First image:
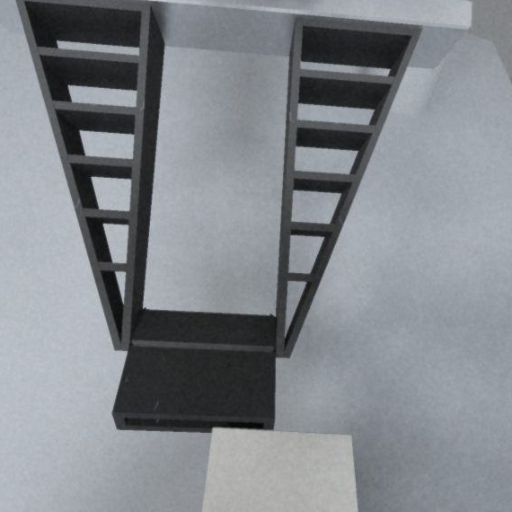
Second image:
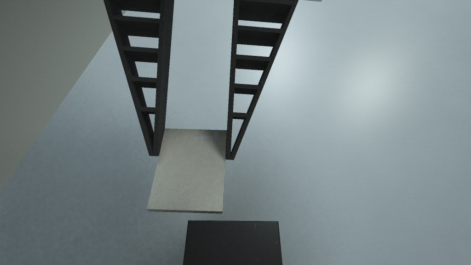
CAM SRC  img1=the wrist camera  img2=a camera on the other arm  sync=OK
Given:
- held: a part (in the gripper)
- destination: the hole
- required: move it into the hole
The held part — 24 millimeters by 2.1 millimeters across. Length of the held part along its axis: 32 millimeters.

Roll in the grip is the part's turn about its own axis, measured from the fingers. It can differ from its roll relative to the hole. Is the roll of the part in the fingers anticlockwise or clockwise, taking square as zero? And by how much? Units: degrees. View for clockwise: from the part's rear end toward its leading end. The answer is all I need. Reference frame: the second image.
4° clockwise
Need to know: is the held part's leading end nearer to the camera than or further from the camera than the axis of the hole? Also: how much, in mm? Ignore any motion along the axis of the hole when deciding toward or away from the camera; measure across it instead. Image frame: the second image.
1.8 mm nearer
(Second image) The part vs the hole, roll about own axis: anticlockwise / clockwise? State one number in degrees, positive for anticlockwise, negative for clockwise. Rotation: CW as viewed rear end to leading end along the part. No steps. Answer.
0
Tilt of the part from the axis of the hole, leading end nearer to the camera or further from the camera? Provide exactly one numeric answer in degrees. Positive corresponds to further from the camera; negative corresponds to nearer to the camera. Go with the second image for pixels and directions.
2
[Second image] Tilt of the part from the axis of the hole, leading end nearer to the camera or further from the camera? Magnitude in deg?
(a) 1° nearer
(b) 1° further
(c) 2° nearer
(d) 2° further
d
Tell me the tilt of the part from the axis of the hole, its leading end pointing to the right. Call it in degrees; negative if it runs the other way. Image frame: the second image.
-1
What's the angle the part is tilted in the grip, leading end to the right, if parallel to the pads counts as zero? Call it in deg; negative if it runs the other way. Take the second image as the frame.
-1
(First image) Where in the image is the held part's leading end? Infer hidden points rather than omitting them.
[282, 433]
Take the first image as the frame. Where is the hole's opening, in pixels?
[194, 424]
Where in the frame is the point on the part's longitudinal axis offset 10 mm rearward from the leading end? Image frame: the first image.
[280, 492]
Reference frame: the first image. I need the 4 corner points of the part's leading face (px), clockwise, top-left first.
[212, 426], [351, 434], [349, 439], [213, 432]
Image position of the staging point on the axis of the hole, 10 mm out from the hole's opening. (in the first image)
[187, 481]
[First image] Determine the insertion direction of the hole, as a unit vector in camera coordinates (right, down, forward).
[-0.01, -0.71, 0.71]
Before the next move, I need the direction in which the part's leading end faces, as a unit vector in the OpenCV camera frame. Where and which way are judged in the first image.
[0.01, -0.68, 0.74]
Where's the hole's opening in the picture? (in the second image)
[233, 224]
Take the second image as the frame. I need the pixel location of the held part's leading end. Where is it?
[184, 211]
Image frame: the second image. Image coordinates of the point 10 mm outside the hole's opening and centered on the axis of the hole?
[233, 195]
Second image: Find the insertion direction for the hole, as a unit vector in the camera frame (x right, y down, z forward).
[-0.01, 0.80, -0.60]
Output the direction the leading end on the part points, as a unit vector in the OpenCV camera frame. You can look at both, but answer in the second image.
[-0.03, 0.82, -0.57]
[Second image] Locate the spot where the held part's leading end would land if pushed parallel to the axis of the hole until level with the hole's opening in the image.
[183, 220]
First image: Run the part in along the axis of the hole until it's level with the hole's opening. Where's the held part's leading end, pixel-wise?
[282, 418]
